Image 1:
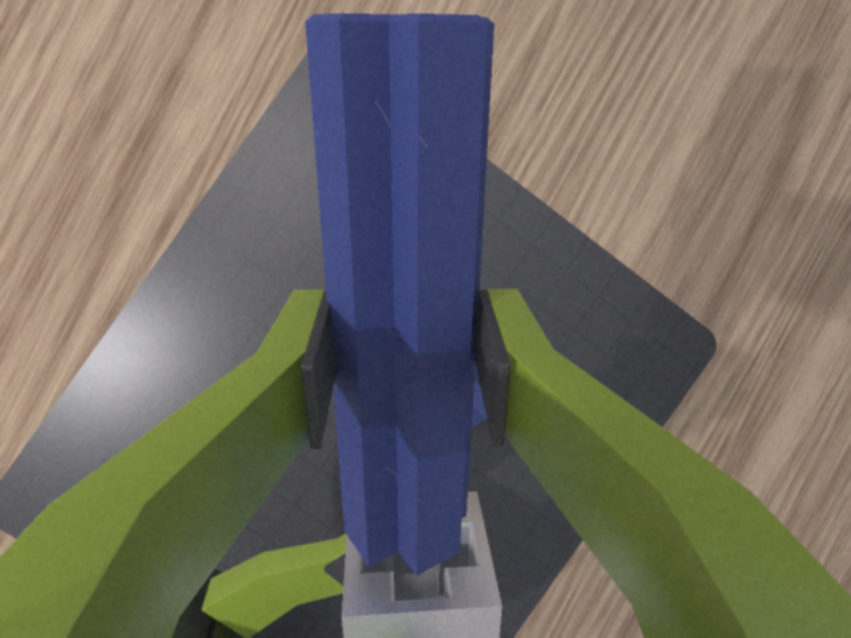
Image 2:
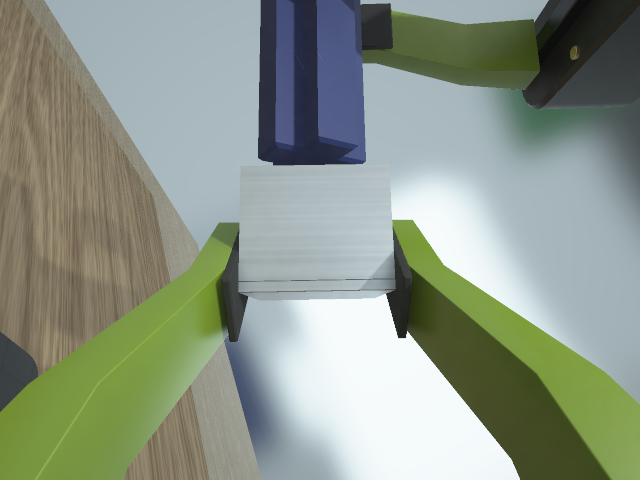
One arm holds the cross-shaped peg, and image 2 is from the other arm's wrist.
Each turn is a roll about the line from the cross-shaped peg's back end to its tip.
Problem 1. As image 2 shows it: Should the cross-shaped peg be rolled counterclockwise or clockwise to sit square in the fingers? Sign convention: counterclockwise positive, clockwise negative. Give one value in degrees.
32

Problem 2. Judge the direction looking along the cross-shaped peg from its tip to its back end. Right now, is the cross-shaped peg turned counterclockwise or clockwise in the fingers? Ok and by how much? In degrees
Clockwise, 32 deg
